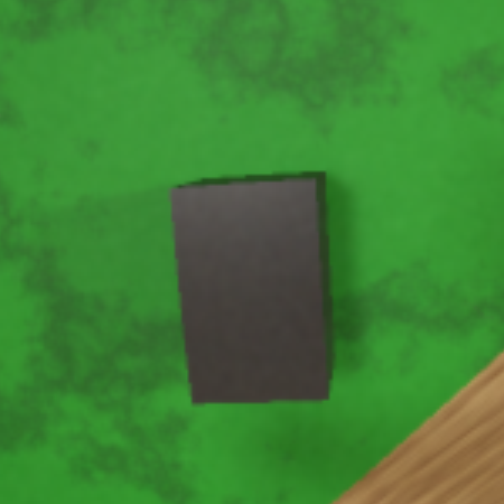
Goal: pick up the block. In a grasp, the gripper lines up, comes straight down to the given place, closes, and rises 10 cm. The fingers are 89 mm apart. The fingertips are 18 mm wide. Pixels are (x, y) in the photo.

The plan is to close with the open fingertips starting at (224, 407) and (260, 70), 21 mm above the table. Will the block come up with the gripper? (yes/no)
yes
